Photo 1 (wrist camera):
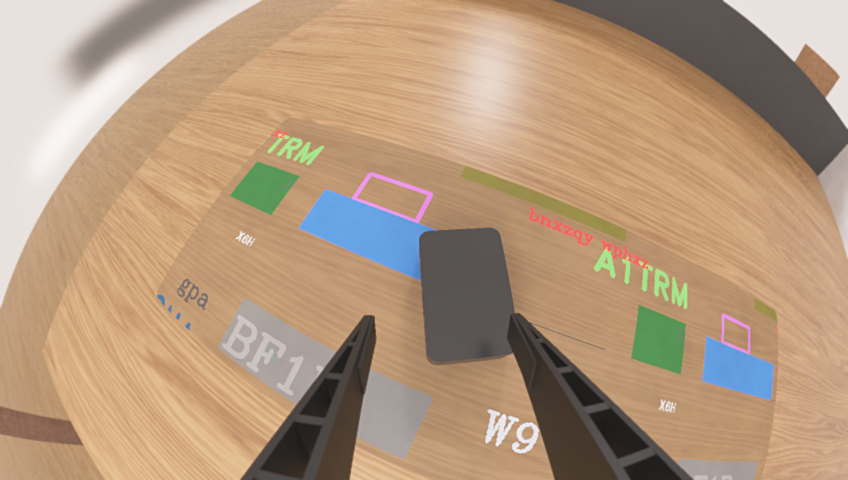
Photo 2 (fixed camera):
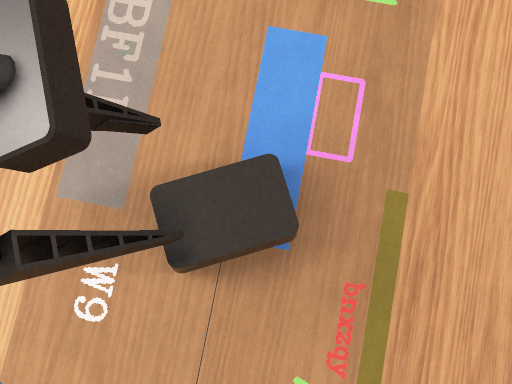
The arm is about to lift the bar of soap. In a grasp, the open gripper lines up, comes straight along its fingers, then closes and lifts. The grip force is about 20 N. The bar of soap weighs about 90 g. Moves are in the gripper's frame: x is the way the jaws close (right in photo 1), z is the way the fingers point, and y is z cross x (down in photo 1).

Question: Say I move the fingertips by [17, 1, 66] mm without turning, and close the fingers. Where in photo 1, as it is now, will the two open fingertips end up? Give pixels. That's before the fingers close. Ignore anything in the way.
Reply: [414, 274] and [506, 273]

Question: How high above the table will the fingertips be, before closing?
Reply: 10 mm

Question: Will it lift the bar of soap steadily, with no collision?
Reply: Yes

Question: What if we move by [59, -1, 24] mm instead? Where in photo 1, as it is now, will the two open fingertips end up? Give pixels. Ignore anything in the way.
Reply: [491, 299] and [590, 294]

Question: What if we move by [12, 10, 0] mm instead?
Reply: [401, 345] and [527, 341]

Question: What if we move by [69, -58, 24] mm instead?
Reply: [518, 197] and [620, 202]

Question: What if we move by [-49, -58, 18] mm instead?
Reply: [277, 200] and [404, 196]
